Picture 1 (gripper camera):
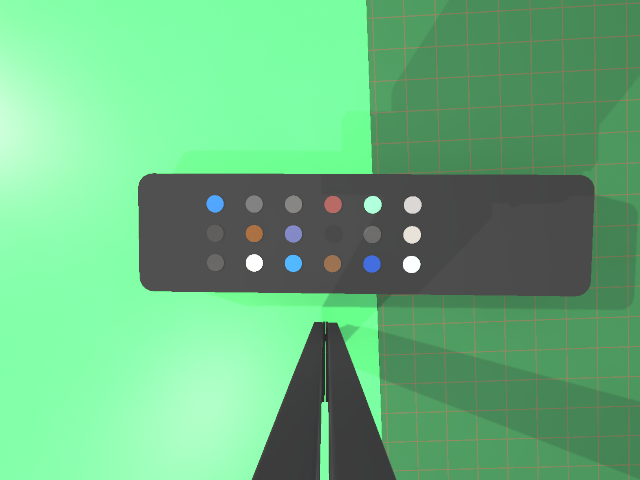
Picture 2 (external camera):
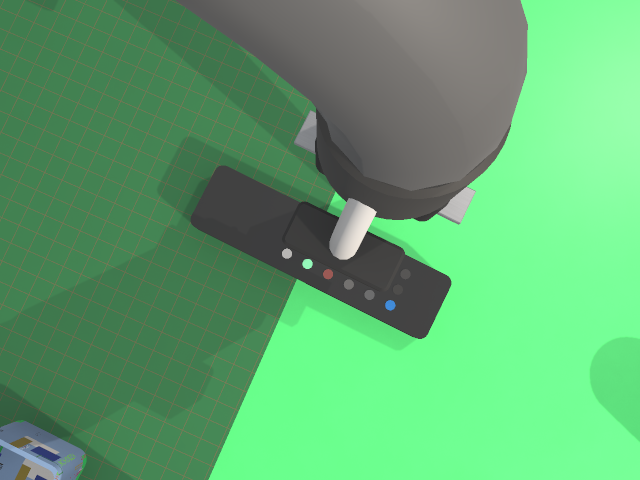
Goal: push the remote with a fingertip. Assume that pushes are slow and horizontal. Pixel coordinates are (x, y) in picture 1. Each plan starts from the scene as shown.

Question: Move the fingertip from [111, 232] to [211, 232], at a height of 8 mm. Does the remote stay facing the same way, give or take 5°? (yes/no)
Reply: yes

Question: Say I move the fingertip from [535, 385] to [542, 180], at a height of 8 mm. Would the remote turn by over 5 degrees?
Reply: Yes

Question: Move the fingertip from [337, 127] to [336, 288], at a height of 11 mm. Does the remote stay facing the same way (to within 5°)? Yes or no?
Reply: No

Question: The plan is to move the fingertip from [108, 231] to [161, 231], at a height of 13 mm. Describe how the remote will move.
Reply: It slides along with almost no turn.

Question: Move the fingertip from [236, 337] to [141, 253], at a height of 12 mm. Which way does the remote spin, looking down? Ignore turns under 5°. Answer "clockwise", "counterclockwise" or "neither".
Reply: clockwise

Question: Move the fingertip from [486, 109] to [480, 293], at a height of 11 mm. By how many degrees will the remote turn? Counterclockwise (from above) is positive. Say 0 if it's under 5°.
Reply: -31

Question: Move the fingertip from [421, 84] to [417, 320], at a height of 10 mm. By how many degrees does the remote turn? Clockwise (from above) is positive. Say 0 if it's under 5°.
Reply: 40

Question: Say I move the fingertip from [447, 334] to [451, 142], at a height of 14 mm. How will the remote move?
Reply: It slides, and turns counterclockwise by about 40° (seen from above).

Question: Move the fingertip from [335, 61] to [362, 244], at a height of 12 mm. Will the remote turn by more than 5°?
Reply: No

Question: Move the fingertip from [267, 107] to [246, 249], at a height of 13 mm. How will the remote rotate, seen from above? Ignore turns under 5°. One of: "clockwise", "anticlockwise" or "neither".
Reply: anticlockwise

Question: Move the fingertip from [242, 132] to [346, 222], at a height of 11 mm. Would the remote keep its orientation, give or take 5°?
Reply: No
